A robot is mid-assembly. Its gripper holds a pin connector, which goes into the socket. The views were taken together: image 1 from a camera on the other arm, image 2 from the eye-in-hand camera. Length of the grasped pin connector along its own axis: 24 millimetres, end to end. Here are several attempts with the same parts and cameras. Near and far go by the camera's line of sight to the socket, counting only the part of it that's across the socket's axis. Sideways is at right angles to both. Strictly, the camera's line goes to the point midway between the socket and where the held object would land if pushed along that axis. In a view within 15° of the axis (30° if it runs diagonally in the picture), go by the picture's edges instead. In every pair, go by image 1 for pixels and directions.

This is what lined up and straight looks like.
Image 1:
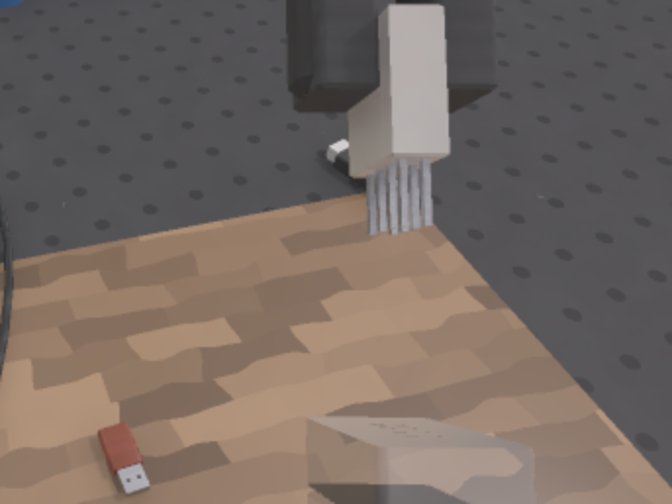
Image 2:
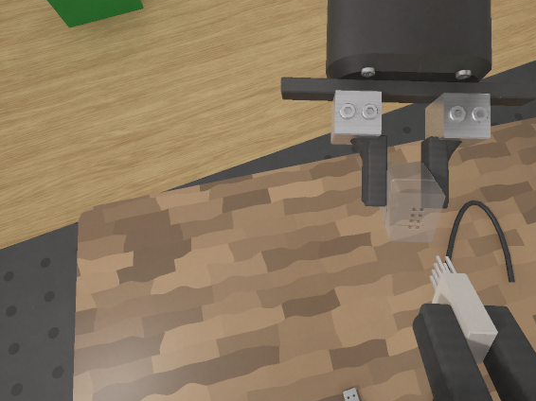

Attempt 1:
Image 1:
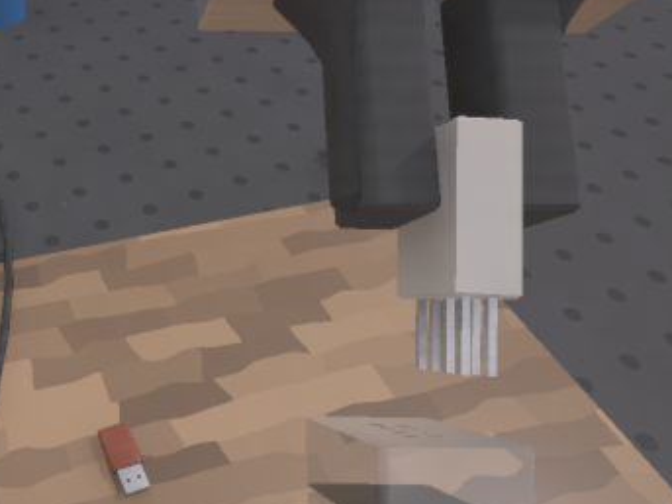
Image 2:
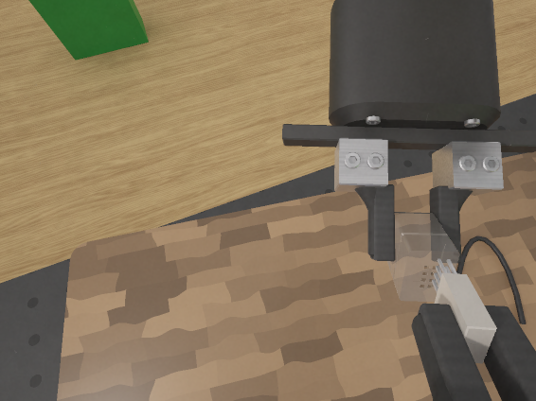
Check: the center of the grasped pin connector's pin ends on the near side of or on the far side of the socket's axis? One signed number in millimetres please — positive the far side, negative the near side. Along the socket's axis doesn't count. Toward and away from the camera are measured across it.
-7.7
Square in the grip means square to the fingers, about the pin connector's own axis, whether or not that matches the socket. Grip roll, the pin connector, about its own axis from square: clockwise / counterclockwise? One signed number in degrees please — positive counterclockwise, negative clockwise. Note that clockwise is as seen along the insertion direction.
0
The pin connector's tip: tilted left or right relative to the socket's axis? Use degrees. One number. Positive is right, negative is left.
-2
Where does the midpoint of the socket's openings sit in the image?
(404, 430)
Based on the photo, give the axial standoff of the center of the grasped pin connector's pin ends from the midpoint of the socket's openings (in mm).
7.1 mm

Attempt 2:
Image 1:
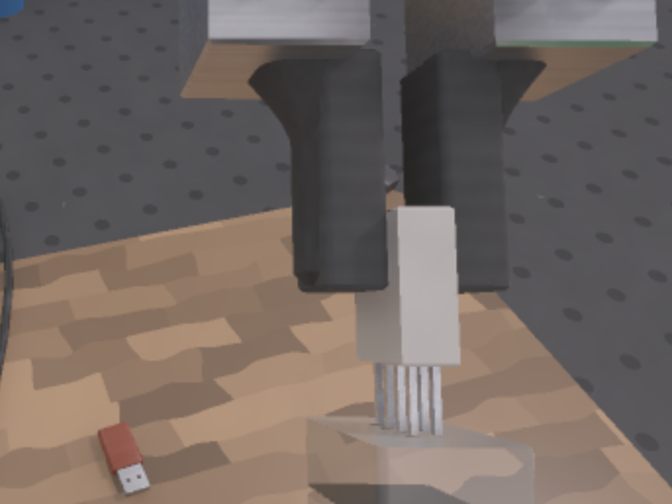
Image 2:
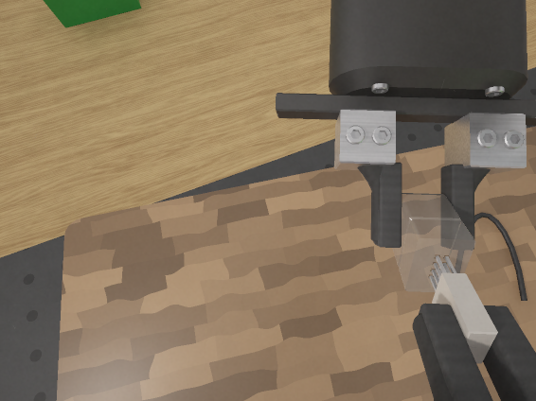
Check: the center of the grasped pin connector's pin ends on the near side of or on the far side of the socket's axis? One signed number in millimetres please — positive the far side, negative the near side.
-0.1
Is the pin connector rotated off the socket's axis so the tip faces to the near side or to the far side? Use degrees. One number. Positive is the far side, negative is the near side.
0
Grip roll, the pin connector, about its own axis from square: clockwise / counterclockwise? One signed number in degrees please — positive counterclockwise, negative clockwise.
0
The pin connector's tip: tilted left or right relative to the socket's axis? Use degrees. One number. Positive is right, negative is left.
0
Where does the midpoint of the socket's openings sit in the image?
(404, 430)
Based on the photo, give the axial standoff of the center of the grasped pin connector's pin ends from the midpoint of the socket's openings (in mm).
0.2 mm
